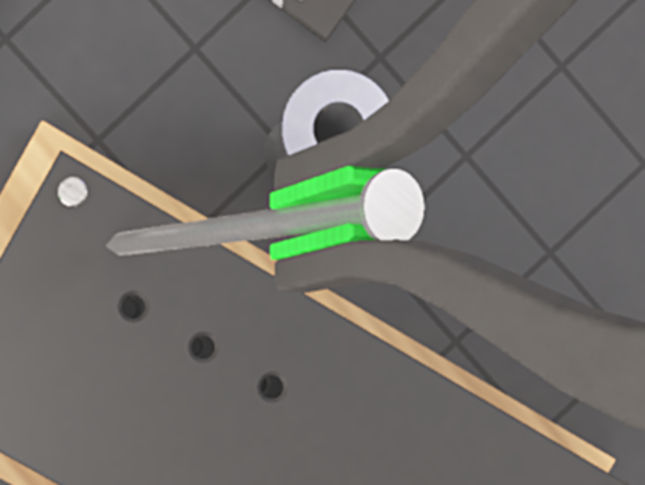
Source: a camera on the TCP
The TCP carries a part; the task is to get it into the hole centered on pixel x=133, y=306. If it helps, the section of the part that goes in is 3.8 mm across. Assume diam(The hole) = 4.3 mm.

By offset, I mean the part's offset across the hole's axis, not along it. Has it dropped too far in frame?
No

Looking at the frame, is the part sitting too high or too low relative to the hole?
Too high

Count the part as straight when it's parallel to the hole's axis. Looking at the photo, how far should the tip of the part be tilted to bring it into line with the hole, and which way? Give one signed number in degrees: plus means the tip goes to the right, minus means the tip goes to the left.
21°

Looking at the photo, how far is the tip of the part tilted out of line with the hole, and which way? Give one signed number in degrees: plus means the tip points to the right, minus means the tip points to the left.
-21°

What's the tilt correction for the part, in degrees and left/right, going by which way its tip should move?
21° right

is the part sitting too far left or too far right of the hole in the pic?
too far left

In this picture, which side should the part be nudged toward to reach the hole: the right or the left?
It should be nudged toward the right.
